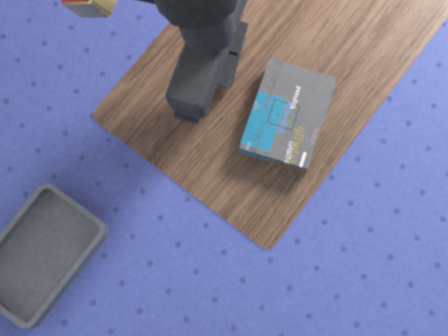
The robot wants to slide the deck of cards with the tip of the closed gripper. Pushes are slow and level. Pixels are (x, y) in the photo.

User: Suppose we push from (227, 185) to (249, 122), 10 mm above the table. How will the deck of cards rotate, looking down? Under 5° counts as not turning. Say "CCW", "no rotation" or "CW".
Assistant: CW
